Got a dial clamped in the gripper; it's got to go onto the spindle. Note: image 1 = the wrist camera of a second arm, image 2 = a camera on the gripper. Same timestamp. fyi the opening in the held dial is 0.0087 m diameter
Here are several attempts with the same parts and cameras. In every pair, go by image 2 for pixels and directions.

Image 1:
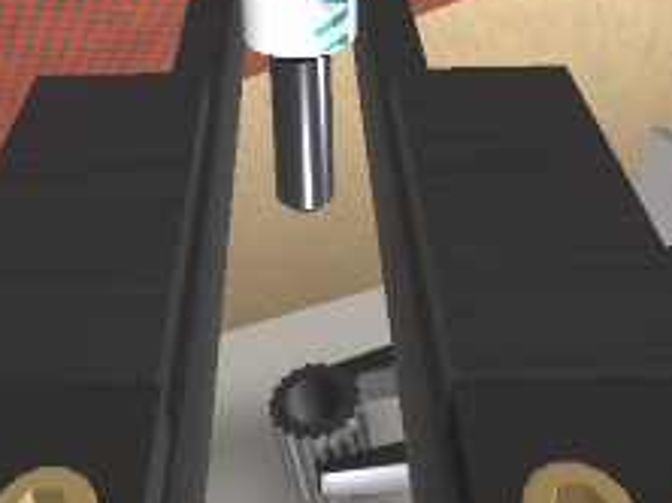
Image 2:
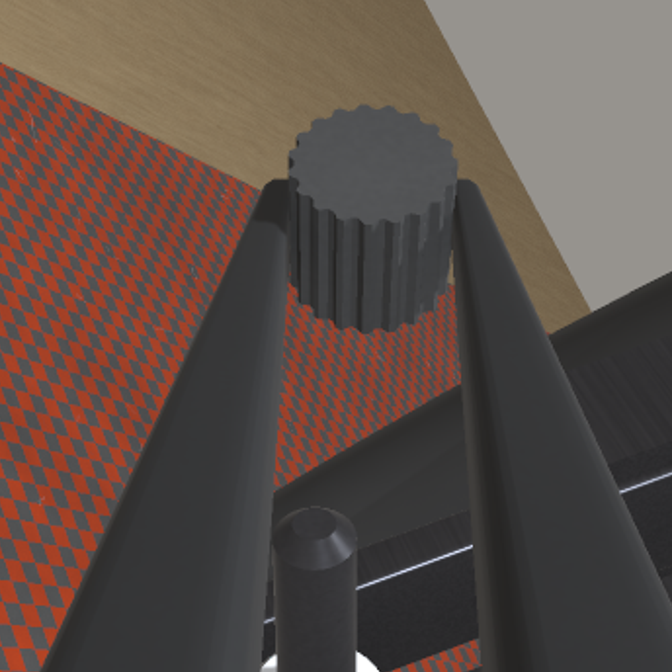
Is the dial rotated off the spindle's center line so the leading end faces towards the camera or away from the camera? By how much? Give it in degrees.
10 degrees away
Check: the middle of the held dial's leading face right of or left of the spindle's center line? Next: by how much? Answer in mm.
5.1 mm right
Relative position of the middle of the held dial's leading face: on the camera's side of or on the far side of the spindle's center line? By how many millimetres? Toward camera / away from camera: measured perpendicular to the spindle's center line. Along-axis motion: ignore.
1.3 mm to the far side
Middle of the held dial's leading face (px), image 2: (369, 272)
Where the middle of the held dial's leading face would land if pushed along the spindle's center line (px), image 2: (366, 513)
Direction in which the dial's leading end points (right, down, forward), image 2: [-0.02, 0.69, 0.72]

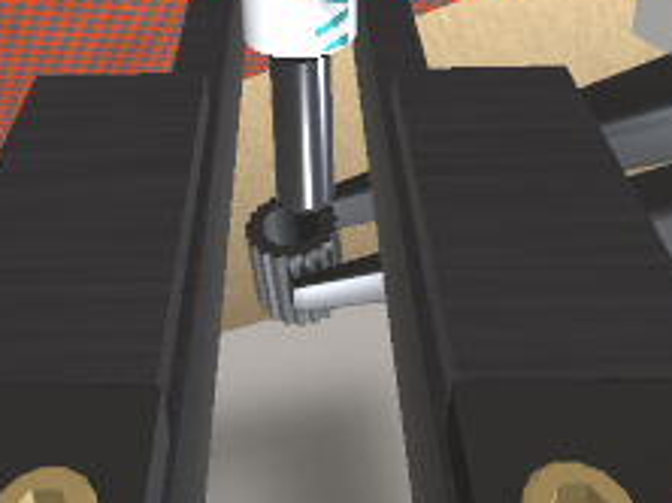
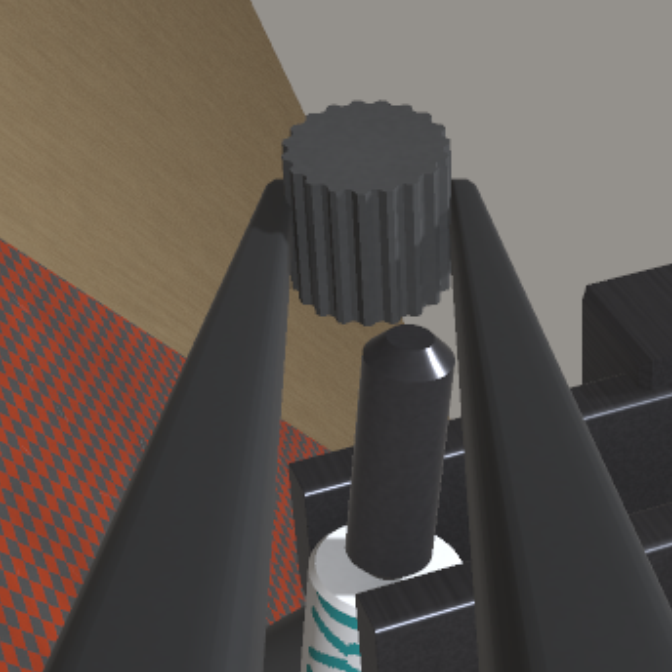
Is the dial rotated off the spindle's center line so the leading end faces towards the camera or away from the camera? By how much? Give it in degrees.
8 degrees away
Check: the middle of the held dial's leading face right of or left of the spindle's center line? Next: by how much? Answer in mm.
3.9 mm left
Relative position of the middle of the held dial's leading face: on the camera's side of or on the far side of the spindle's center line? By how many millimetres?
0.7 mm to the far side
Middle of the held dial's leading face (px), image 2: (371, 275)
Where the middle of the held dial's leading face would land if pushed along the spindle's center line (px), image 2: (367, 328)
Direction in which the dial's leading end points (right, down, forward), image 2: [0.04, 0.81, 0.59]

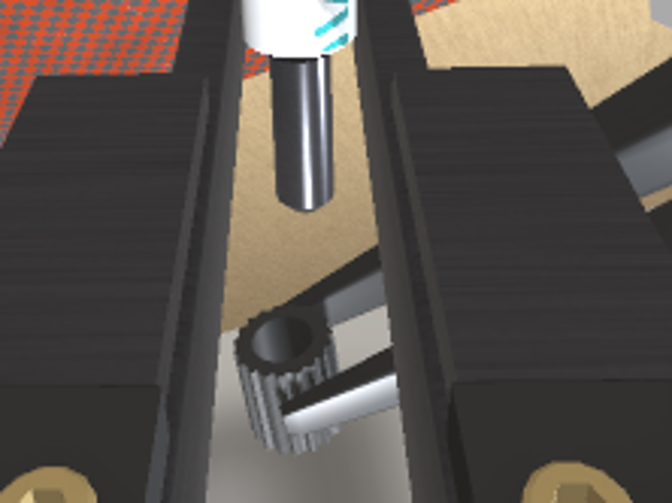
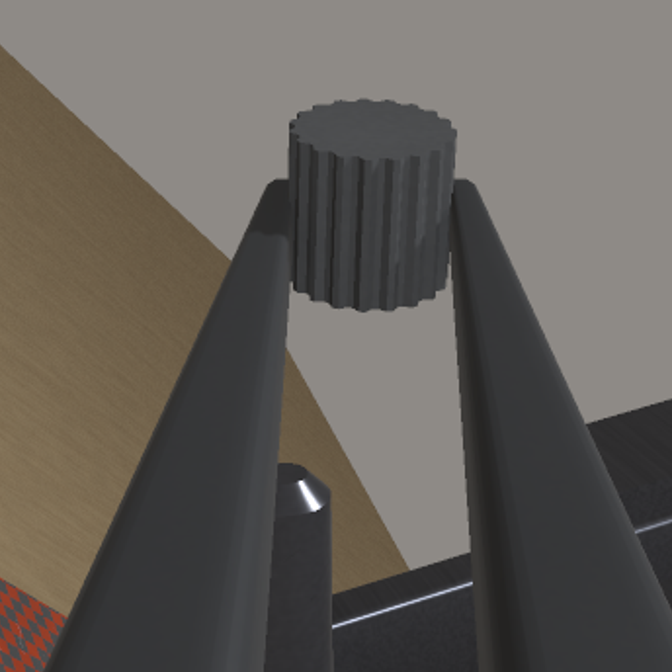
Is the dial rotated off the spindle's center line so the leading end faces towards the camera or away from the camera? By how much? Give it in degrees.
7 degrees away
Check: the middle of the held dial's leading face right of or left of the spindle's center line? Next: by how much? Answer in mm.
7.4 mm right
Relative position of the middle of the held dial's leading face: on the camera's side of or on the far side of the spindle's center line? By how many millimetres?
6.4 mm to the far side
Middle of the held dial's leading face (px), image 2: (366, 275)
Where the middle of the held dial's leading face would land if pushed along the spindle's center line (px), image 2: (366, 441)
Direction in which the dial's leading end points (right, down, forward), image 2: [-0.04, 0.91, 0.41]

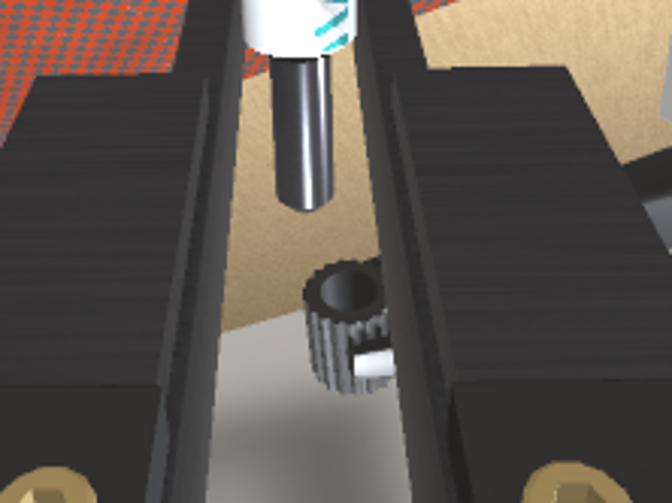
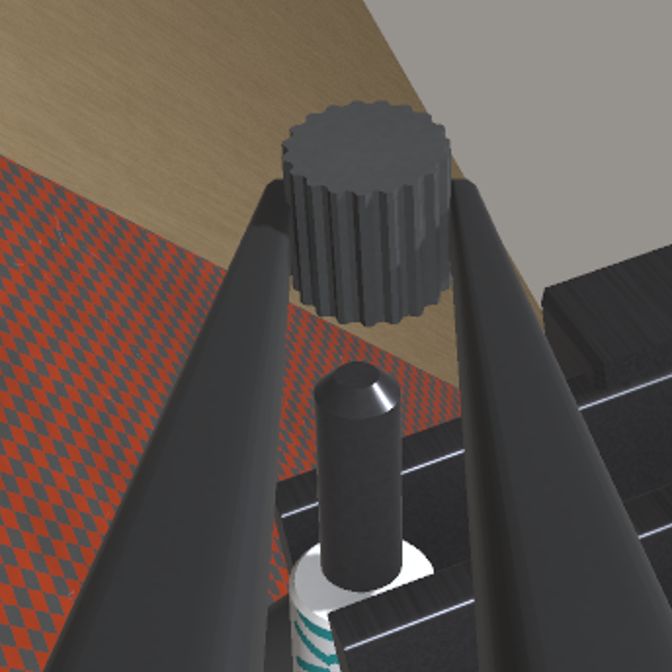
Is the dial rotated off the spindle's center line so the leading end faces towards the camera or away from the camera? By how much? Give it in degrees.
4 degrees away
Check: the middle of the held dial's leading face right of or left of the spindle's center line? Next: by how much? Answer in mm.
1.6 mm right
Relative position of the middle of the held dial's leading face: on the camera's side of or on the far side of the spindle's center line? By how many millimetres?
5.9 mm to the camera's side
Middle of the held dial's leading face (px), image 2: (372, 275)
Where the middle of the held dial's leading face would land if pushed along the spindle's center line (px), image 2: (374, 413)
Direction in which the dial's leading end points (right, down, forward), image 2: [0.04, 0.80, 0.59]
